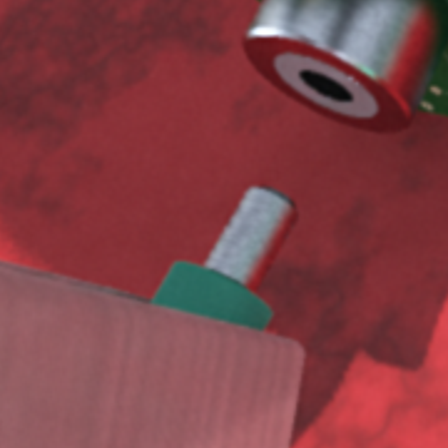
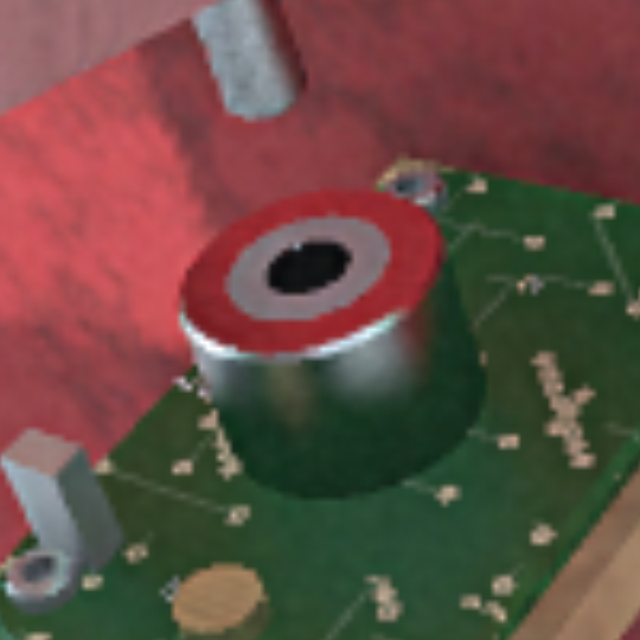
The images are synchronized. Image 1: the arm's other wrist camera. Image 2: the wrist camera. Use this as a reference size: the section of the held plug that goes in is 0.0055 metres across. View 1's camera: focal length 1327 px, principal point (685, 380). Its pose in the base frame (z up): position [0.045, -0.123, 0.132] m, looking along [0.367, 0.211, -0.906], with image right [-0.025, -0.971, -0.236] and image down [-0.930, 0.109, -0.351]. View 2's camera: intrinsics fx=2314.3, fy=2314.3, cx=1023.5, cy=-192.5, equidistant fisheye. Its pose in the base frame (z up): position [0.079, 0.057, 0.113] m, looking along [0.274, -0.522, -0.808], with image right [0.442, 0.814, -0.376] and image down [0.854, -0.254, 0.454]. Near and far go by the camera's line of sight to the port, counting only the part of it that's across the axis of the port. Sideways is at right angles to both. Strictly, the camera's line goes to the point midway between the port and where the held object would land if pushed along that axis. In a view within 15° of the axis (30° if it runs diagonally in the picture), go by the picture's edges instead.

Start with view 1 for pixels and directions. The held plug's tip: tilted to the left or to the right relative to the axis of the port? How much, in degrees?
4° right

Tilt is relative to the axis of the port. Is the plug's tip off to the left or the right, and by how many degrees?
The right, 4°

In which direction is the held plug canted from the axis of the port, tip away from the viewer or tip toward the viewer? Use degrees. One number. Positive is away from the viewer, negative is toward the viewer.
2
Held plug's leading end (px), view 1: (277, 196)
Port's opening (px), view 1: (326, 86)
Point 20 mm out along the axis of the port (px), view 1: (242, 259)
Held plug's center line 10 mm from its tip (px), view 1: (228, 281)
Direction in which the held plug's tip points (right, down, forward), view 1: [0.38, -0.87, 0.32]
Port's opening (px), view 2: (308, 267)
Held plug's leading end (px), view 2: (269, 99)
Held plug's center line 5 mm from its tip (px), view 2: (246, 34)
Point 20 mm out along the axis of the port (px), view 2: (222, 4)
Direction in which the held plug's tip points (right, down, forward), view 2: [0.11, 0.85, 0.52]
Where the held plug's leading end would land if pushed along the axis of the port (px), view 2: (321, 259)
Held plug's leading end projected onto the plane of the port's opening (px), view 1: (328, 91)

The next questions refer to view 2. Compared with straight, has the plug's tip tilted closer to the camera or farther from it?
Farther from the camera.

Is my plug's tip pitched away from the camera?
Yes.
